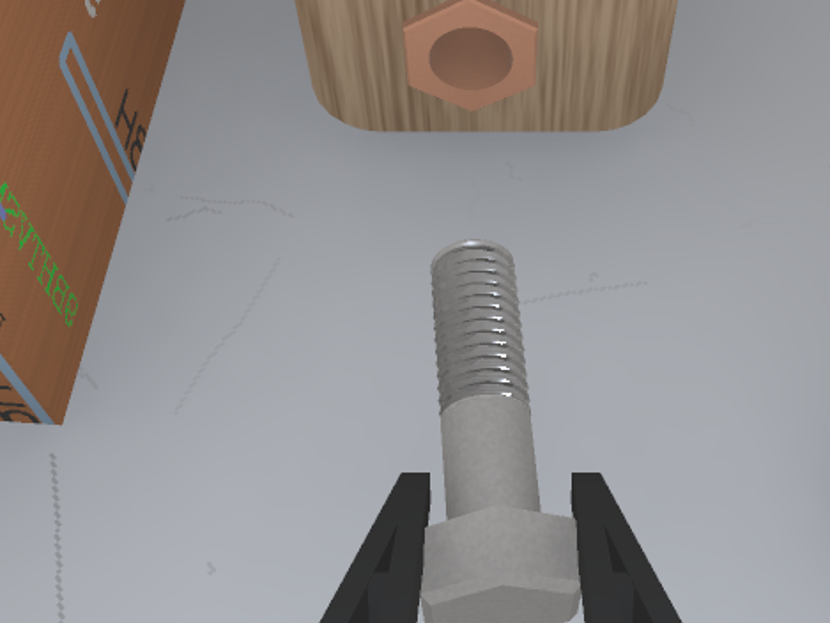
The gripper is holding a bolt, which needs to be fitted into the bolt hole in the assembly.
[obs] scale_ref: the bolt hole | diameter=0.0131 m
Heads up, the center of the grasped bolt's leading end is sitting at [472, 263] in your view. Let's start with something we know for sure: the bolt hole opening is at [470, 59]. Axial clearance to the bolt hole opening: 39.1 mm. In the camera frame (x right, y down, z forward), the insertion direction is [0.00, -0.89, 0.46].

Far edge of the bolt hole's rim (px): [470, 90]
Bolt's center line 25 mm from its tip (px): [485, 419]
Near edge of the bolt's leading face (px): [472, 237]
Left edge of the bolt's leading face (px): [431, 265]
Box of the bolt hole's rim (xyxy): [428, 27, 512, 90]
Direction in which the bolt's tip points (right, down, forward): [-0.08, -0.87, 0.48]
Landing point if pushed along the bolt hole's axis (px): [475, 56]
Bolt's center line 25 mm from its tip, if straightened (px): [469, 423]
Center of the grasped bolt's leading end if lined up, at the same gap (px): [467, 266]
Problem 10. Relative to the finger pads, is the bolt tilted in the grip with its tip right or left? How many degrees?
5° left
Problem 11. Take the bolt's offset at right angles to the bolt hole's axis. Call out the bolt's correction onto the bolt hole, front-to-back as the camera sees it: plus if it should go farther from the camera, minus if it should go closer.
+1 mm
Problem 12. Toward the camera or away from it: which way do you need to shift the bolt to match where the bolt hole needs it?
Away
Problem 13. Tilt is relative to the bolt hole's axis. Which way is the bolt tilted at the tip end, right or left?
Left
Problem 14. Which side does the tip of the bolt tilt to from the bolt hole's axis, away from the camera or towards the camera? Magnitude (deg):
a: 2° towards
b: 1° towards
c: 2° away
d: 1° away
c
